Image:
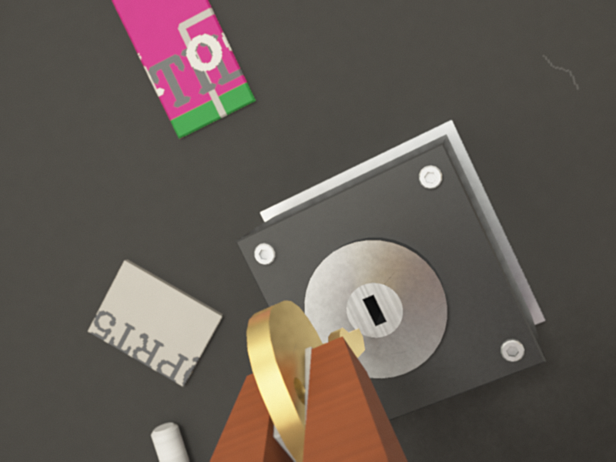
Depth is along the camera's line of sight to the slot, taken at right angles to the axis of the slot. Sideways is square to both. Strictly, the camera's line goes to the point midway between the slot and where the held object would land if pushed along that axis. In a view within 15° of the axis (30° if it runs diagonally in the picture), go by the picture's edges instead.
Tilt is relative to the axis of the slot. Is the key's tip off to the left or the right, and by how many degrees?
The right, 6°

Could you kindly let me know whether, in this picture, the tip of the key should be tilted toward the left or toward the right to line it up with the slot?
The tip should be tilted toward the left.

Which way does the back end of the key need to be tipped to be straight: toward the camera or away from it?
The back end needs to be tipped away from the camera.

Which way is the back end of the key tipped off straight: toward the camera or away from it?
The back end is tipped toward the camera.

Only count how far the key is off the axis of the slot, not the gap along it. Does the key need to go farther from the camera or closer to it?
Closer to the camera, by 2 mm.

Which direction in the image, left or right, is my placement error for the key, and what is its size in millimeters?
Left, 2 mm

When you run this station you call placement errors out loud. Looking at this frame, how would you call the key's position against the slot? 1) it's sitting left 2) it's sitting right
1
